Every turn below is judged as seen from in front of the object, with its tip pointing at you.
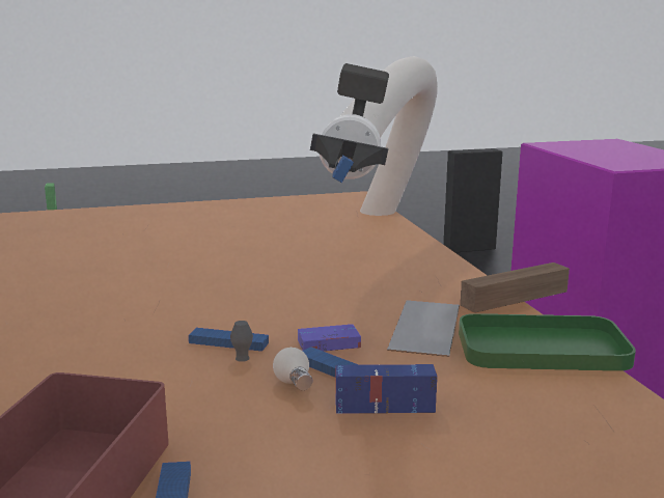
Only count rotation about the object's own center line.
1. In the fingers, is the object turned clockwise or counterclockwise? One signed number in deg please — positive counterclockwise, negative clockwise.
-19
